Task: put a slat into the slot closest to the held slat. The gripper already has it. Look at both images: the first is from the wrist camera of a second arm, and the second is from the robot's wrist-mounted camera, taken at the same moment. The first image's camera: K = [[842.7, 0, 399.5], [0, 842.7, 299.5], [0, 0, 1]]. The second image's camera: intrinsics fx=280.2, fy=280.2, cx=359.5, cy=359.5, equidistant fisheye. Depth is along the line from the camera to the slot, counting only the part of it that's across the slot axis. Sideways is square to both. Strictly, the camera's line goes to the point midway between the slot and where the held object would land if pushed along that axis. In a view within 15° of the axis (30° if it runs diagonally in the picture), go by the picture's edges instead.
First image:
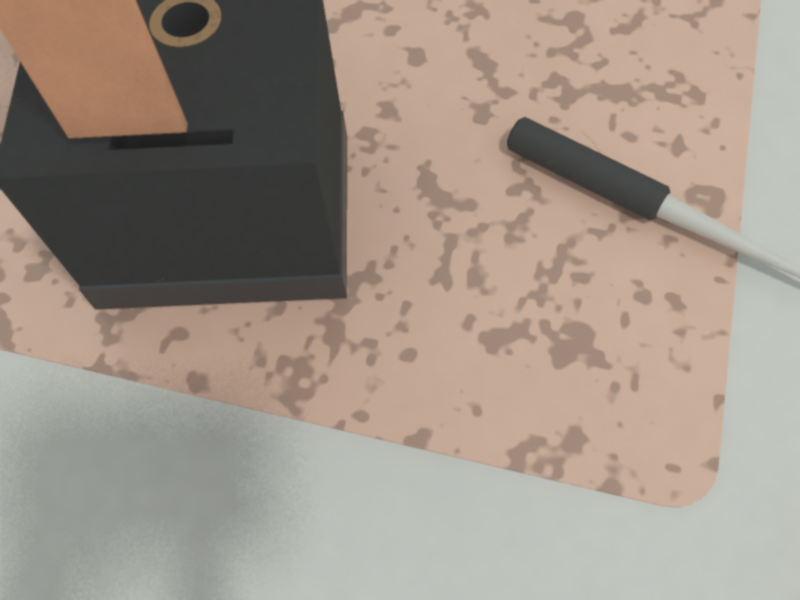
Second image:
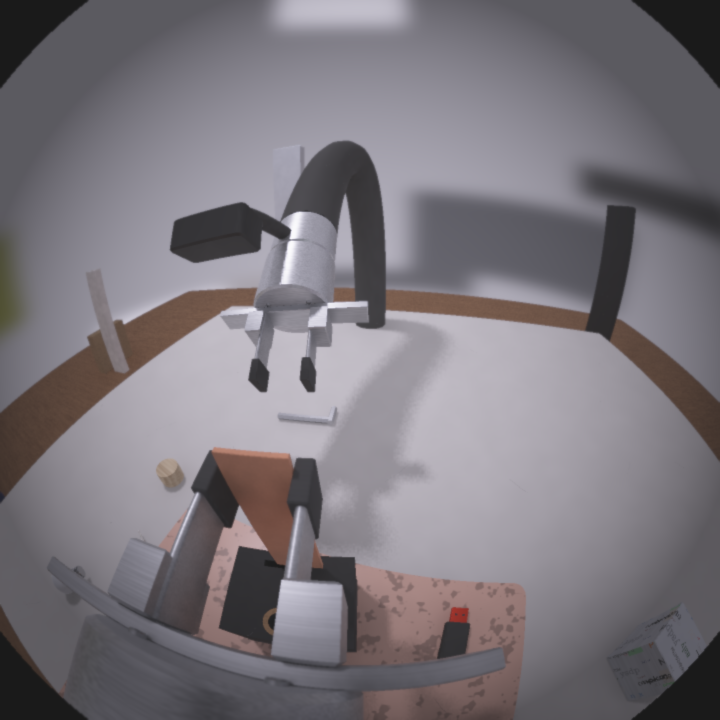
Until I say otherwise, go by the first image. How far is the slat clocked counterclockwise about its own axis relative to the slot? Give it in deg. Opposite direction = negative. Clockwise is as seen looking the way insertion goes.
0
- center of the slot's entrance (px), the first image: x=170, y=138
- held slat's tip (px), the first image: x=128, y=131
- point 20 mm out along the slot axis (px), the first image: x=141, y=74
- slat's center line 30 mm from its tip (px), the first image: x=72, y=25
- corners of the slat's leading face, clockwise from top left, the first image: x=70, y=130, x=187, y=124, x=186, y=132, x=69, y=138
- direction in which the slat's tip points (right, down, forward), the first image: [0.05, 0.46, 0.89]
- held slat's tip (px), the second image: x=300, y=564
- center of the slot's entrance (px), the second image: x=287, y=565
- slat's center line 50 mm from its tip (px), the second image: x=279, y=524
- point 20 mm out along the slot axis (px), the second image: x=278, y=552
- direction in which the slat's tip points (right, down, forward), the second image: [0.01, 0.88, 0.48]
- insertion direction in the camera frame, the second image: [0.01, 0.88, 0.48]
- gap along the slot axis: 3 mm
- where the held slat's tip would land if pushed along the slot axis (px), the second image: x=301, y=566
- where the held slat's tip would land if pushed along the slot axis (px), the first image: x=133, y=141
